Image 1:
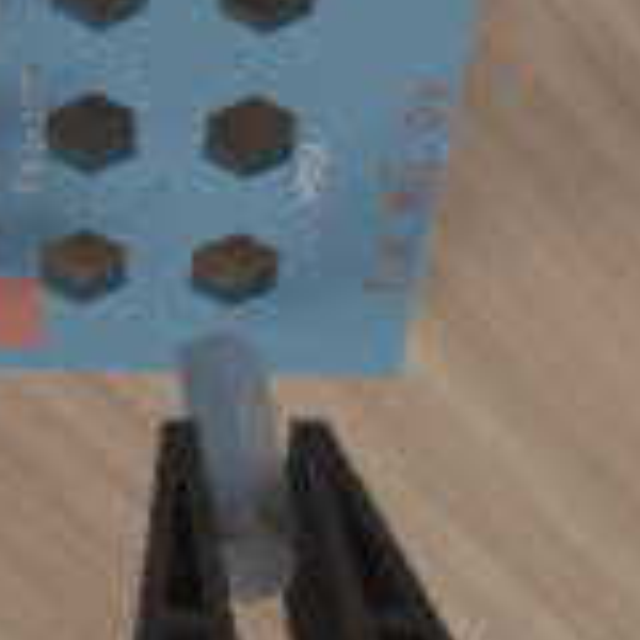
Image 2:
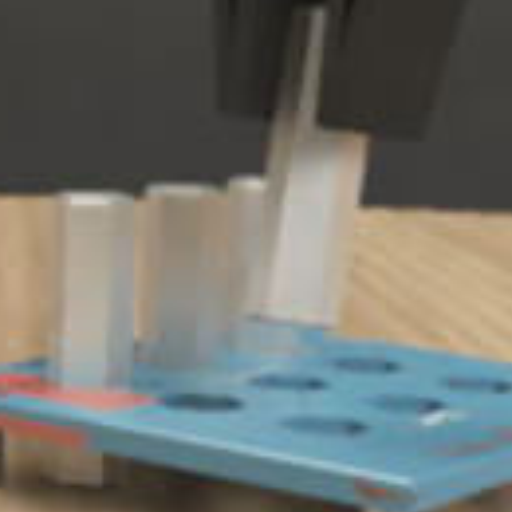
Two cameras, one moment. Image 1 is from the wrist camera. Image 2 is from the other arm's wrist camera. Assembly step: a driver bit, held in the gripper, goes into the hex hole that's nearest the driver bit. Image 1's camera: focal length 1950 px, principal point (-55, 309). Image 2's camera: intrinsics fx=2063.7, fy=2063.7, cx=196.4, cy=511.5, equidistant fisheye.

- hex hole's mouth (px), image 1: (234, 270)
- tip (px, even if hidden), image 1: (215, 365)
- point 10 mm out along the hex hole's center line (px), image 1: (242, 338)
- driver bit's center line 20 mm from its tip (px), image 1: (237, 490)
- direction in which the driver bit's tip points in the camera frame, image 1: [0.02, -0.52, 0.86]
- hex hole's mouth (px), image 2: (323, 425)
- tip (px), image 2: (290, 325)
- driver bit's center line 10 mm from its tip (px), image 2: (306, 223)
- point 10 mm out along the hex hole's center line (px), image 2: (329, 325)
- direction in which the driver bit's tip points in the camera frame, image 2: [-0.16, 0.98, 0.12]
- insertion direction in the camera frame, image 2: [-0.05, 0.97, 0.25]
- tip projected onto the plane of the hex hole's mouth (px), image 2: (284, 427)
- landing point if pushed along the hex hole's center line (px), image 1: (208, 297)
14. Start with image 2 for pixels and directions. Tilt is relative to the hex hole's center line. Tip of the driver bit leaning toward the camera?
Yes
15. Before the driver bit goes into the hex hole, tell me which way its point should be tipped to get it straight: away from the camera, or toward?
Away
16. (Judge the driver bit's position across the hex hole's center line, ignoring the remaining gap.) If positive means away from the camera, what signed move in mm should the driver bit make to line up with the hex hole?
+1.8 mm
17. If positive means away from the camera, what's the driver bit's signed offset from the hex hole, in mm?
-1.8 mm
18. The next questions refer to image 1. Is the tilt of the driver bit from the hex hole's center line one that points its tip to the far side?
yes
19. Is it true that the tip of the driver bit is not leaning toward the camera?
Yes
